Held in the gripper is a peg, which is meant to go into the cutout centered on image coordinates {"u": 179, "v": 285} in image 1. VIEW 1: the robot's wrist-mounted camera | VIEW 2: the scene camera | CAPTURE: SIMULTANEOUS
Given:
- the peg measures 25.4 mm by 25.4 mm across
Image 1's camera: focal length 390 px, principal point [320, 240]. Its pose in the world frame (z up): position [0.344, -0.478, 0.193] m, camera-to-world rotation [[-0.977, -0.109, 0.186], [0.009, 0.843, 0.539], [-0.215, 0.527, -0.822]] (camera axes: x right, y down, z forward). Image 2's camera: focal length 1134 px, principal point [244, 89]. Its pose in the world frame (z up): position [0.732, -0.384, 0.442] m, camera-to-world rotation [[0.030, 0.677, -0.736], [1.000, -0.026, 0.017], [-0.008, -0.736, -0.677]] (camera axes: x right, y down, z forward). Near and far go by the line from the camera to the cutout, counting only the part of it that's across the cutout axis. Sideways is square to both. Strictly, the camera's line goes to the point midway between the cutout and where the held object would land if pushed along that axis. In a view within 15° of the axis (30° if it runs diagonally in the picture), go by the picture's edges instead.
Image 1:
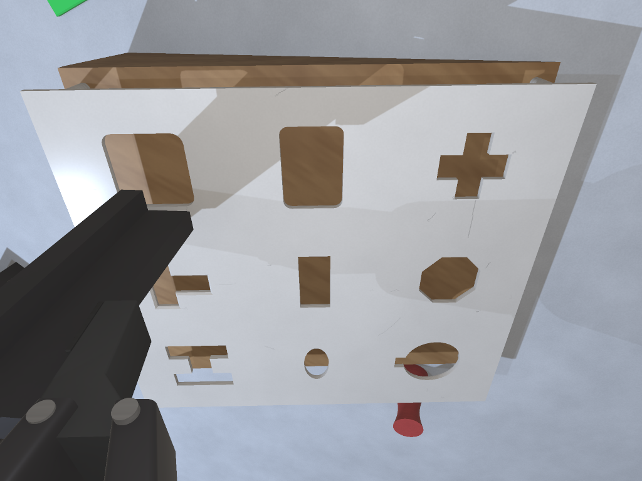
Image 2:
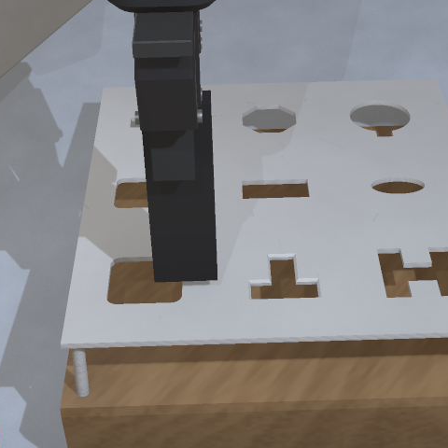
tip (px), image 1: [160, 219]
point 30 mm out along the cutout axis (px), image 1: [158, 332]
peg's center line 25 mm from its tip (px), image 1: [128, 255]
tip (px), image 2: [186, 259]
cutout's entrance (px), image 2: [283, 275]
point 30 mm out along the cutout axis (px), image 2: [283, 216]
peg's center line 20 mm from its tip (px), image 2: [184, 222]
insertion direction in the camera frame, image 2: [0.01, 0.87, 0.49]
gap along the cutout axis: 7.6 mm
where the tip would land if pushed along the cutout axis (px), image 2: [186, 273]
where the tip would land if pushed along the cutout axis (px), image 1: [166, 210]
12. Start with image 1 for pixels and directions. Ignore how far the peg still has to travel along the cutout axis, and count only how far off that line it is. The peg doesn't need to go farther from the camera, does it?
Yes, it does.
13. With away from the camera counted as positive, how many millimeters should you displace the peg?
34.7 mm
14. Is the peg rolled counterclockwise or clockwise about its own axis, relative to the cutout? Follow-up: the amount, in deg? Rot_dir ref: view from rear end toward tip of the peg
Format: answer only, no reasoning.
0.4° counterclockwise
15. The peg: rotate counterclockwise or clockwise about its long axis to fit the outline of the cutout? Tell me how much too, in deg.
0.4° clockwise
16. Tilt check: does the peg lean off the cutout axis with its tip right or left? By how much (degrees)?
5.3° right
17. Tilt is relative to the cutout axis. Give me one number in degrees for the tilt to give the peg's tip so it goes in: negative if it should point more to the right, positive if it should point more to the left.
+5.3°
